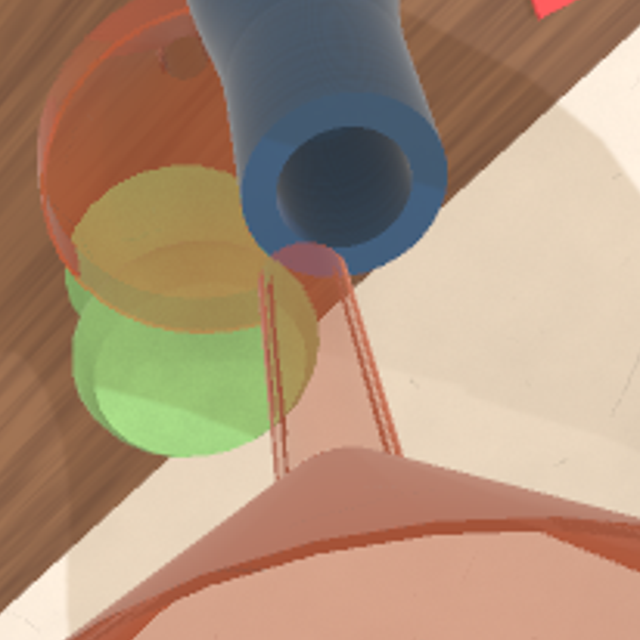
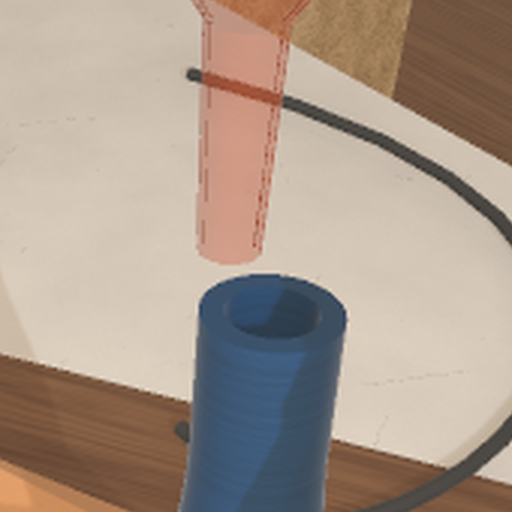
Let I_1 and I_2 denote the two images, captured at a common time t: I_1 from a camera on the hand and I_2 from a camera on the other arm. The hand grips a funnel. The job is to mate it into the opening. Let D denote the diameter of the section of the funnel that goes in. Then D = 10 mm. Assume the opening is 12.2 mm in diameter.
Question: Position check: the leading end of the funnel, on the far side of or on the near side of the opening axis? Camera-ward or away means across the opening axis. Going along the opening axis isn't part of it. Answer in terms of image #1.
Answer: Far side
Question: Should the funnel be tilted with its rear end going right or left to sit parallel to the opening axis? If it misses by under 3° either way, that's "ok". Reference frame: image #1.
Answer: ok
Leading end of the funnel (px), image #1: [302, 281]
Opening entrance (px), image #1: [343, 189]
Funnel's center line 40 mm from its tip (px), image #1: [363, 597]
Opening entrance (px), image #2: [272, 312]
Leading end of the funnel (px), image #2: [228, 248]
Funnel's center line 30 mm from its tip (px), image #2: [248, 14]
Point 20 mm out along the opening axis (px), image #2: [287, 168]
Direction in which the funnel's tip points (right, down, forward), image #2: [0.00, 0.81, 0.58]
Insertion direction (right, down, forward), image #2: [0.00, 0.81, 0.58]
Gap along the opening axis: 8 mm
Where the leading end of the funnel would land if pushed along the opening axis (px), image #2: [224, 303]
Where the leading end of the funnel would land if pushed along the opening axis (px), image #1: [293, 235]
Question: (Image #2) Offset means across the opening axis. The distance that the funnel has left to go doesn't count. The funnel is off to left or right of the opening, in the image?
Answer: Left
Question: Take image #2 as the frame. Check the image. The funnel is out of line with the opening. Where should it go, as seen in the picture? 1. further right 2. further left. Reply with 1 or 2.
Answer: 1
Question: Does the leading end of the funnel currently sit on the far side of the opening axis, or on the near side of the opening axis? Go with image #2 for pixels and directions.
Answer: Far side
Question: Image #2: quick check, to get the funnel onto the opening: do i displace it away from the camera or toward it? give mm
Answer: toward the camera, 1 mm
